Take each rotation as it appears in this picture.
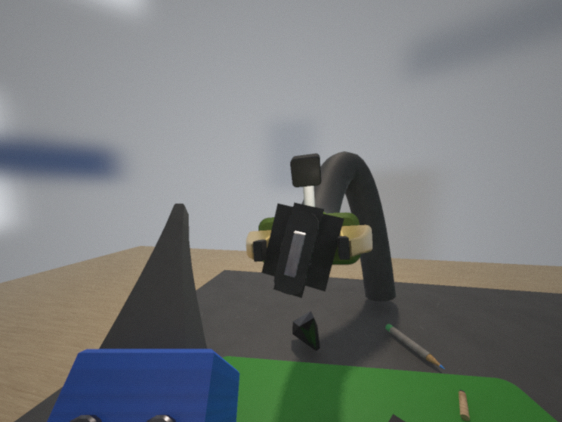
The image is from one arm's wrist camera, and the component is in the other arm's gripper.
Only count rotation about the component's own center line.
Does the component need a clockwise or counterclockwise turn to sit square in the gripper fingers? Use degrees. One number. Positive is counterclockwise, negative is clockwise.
17
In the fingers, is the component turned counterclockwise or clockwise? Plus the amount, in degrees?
17° clockwise
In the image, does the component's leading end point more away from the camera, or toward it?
toward
